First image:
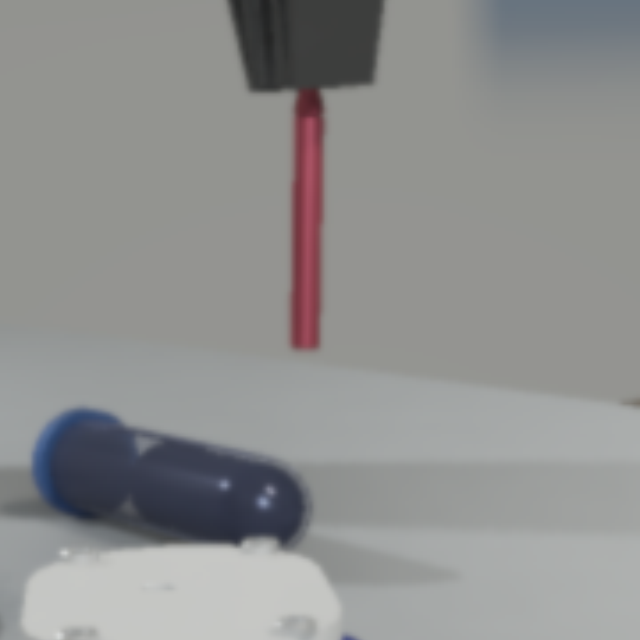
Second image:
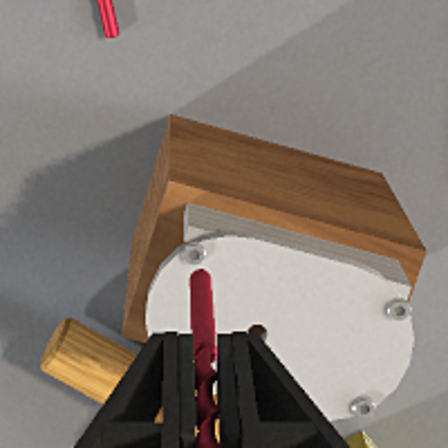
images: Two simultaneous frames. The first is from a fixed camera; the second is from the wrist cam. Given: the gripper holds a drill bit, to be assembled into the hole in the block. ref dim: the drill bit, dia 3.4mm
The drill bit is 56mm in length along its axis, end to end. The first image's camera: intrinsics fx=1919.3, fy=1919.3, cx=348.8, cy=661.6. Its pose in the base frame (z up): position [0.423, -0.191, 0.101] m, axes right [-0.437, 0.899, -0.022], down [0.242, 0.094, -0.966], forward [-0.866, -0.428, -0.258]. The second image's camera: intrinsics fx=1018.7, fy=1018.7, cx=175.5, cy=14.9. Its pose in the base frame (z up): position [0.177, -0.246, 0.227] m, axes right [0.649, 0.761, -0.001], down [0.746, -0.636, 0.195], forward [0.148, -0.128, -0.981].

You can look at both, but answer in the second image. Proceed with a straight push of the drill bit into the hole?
Not yet. Tilt the drill bit's back end 3 degrees away from the camera, pivoting on its leading end. Shift the drill bit 8.4 mm right and 22.8 mm away from the camera. Then guide it straight in.
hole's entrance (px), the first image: [158, 586]
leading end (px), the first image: [304, 349]
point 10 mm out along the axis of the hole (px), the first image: [153, 491]
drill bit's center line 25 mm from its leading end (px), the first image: [309, 114]
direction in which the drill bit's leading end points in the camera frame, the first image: [-0.02, 0.97, 0.24]
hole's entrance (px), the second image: [257, 334]
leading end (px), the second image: [200, 278]
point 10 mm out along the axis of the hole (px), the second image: [261, 363]
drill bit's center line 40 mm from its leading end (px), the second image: [207, 415]
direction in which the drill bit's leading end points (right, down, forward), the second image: [0.00, -0.15, 0.99]
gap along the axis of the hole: 22.4 mm
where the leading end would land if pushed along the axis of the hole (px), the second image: [197, 221]
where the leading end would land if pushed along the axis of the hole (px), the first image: [310, 547]
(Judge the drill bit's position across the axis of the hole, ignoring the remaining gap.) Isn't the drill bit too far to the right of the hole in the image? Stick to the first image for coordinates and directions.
Yes
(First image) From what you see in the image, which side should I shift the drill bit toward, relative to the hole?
The left
